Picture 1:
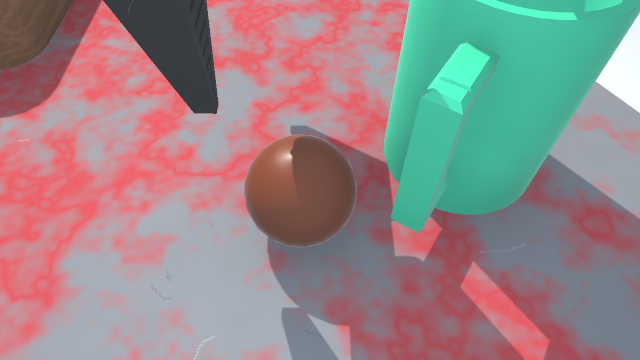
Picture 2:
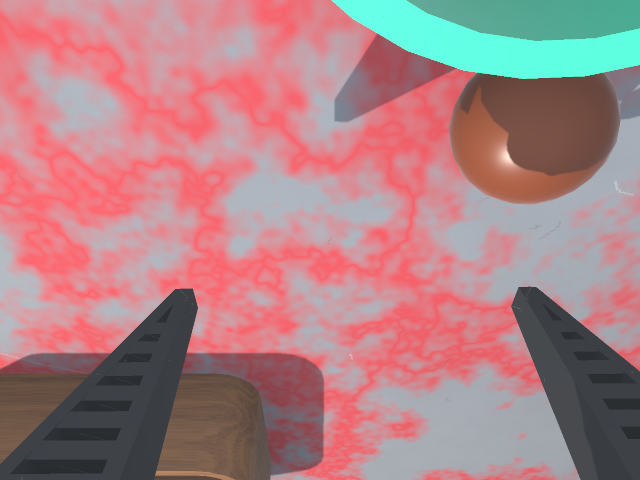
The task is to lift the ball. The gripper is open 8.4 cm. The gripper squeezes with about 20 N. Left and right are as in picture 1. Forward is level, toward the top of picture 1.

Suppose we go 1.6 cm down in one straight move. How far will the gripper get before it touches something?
All the way
